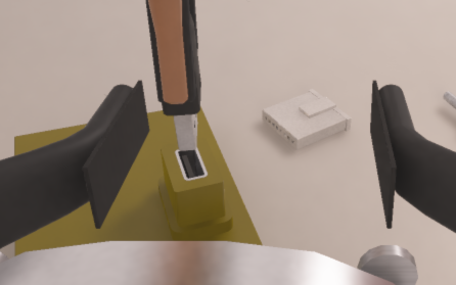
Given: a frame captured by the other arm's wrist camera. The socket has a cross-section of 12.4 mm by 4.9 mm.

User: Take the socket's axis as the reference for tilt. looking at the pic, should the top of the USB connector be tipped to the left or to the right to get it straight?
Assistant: right
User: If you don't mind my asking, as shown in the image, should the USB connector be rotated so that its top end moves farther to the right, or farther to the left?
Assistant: Its top end should move 2° farther to the right.
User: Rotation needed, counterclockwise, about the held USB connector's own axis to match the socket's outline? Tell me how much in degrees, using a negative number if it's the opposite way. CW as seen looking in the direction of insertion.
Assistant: 15
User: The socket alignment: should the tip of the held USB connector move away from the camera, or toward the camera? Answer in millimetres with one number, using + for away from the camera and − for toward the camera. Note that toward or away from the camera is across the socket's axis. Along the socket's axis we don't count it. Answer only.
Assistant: 1.8
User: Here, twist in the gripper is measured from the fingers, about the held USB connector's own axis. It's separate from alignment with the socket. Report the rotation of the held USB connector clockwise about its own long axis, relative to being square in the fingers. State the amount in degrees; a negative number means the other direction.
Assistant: 0
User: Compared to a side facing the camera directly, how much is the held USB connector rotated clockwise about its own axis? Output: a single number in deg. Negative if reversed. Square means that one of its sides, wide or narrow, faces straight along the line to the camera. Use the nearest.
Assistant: 7
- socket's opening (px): [191, 163]
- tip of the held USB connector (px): [188, 136]
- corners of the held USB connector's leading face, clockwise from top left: [180, 123], [197, 122], [196, 150], [178, 151]
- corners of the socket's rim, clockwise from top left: [177, 151], [194, 148], [205, 175], [187, 179]
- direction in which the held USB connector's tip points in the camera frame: [-0.01, 0.80, 0.60]
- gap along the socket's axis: 10.6 mm
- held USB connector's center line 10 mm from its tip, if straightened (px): [185, 105]
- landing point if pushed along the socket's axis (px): [191, 167]
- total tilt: 2°
